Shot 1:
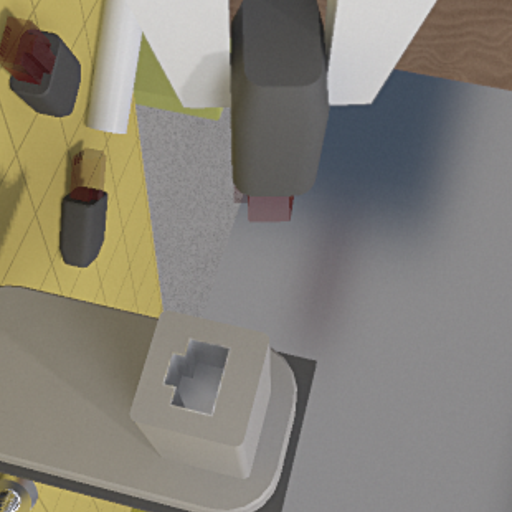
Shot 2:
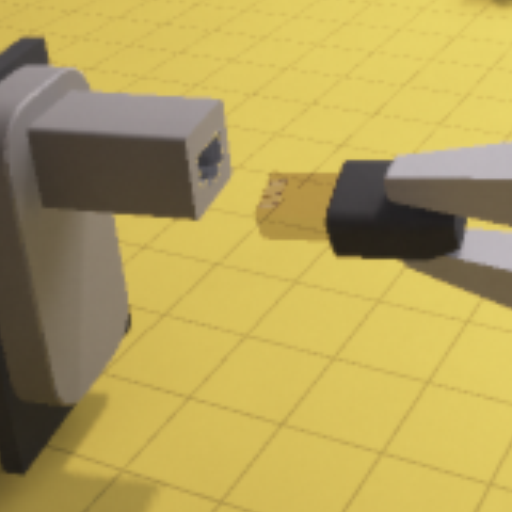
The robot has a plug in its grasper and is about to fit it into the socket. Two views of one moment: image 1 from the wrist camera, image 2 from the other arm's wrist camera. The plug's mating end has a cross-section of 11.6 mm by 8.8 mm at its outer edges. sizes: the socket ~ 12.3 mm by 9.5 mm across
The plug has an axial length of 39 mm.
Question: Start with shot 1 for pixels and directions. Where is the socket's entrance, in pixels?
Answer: (200, 376)
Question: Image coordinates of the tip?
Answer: (267, 189)
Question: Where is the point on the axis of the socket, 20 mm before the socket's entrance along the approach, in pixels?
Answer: (189, 342)
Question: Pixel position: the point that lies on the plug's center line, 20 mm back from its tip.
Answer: (273, 122)
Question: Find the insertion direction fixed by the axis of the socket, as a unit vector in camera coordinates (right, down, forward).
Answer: [0.04, 0.35, 0.94]
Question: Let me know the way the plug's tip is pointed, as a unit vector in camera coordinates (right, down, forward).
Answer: [-0.01, 0.34, 0.94]
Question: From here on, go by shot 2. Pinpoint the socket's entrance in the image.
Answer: (210, 158)
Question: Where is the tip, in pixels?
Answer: (266, 205)
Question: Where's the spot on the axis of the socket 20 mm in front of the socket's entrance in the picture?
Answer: (295, 164)
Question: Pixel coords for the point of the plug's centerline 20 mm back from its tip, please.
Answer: (365, 208)
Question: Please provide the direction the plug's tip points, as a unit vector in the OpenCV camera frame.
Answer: [-0.97, 0.00, 0.24]
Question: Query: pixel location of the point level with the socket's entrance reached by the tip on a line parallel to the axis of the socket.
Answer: (155, 196)
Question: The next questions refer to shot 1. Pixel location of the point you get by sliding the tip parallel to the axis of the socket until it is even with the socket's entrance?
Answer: (269, 248)
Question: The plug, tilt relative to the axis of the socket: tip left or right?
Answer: left
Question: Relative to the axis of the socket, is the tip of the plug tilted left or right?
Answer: left
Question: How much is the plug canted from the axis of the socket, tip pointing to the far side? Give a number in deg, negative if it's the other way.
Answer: 1.0
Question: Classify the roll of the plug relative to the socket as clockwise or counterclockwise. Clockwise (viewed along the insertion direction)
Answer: counterclockwise
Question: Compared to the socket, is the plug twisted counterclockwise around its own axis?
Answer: yes
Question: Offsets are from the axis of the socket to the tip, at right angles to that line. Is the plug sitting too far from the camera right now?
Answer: Yes
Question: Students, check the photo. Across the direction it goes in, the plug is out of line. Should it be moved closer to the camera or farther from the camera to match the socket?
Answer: Closer
